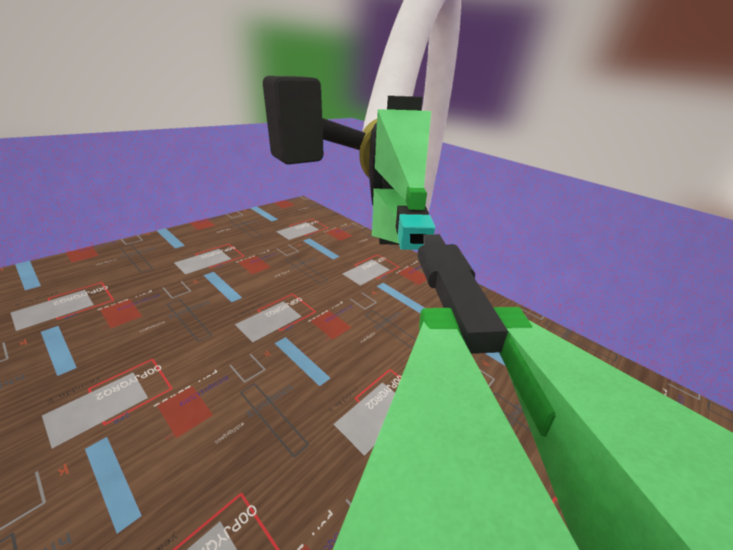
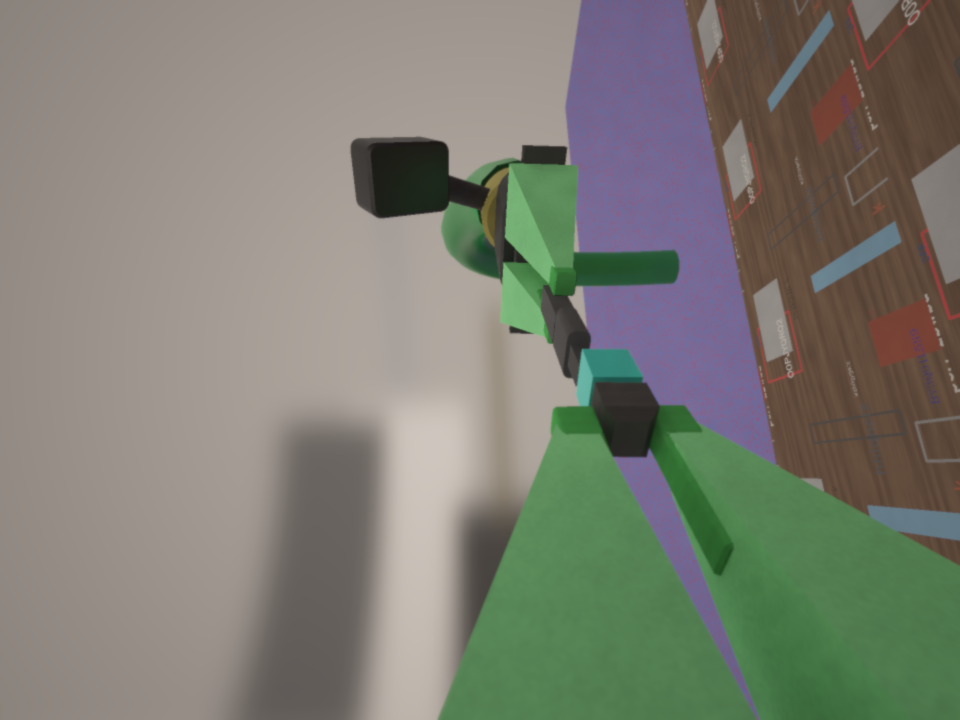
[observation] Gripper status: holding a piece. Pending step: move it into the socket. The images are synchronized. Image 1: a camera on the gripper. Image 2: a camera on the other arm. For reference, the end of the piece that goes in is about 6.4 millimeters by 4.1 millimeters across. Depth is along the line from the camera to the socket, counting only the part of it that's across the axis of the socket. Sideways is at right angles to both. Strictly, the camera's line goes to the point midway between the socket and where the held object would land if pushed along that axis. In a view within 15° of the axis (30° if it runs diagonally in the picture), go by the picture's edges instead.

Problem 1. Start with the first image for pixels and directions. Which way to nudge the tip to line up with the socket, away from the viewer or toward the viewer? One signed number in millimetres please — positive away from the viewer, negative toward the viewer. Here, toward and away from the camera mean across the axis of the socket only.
0.2

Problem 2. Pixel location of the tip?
(430, 239)

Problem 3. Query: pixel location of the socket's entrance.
(417, 238)

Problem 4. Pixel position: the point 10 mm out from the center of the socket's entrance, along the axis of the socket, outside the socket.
(421, 251)

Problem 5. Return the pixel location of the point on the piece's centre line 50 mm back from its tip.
(475, 324)

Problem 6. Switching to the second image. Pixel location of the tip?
(585, 376)

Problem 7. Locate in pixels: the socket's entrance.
(600, 371)

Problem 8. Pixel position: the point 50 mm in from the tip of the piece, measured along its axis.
(553, 304)

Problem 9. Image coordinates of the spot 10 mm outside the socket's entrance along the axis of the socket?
(591, 350)

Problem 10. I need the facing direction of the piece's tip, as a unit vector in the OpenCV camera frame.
[0.01, 0.47, -0.88]

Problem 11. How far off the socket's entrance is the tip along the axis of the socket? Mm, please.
4.2 mm

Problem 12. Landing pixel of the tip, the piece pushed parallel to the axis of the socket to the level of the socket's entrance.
(589, 385)

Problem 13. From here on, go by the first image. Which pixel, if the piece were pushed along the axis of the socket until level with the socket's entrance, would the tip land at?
(428, 234)
